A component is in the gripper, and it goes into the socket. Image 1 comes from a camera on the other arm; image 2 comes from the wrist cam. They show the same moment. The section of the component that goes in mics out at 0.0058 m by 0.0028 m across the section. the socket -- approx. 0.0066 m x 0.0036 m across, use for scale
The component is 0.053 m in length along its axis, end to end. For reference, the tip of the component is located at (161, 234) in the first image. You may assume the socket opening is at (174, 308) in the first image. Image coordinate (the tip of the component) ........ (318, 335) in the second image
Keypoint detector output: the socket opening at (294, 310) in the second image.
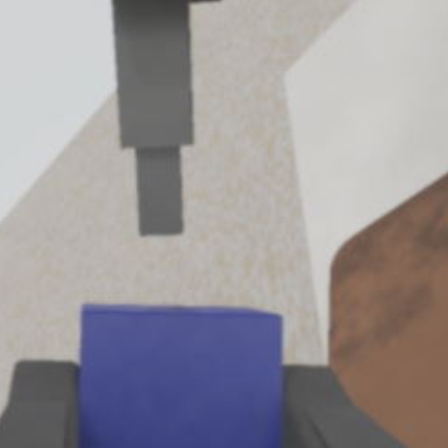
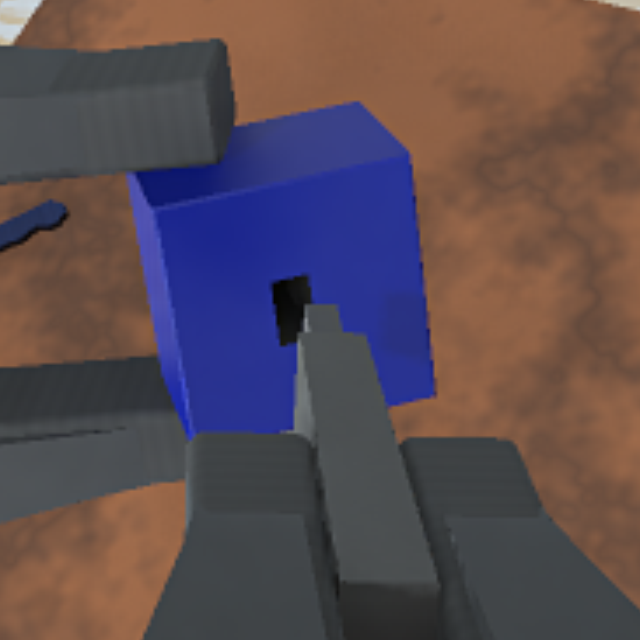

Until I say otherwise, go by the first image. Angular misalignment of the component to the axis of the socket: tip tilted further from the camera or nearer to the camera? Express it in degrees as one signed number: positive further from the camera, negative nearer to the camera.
10
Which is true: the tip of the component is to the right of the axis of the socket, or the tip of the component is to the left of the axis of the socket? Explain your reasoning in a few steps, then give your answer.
Tip at (161, 234), socket at (174, 308)
Gap along the axis ≈ 9.9 mm
Pushed straight in, it lands at (160, 308)
Its miss has a component of 14.3 px to the left
Scale that way ≈ 7.47 px/mm
Offset = 14.3 / 7.47 = 1.9 mm
Final answer: Left
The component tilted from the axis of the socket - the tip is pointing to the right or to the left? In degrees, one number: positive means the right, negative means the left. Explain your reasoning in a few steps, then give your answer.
Tip at (161, 234)
20 mm back along its center line: (154, 83)
If it were straight, that would be at (164, 85)
The difference has a component of 9.8 px to the left
At about 7.54 px/mm, that's 9.8 / 7.54 = 1.3 mm
Its back end leans asin(1.3 / 20) = 4° that way, so its tip points to the right
Final answer: 4
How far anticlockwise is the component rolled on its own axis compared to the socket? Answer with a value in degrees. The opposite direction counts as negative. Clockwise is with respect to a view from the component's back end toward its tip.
-11
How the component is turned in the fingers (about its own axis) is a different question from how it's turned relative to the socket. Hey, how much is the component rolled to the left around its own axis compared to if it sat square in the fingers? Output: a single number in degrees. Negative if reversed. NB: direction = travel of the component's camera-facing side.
0
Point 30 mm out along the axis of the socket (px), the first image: (179, 85)
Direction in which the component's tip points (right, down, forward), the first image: [0.05, 0.99, 0.16]
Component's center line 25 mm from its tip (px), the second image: (343, 457)
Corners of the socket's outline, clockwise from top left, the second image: (270, 282), (308, 273), (317, 338), (280, 347)
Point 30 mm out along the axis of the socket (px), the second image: (388, 462)
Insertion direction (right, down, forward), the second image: [-0.23, -0.38, 0.90]
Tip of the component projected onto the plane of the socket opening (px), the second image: (291, 291)
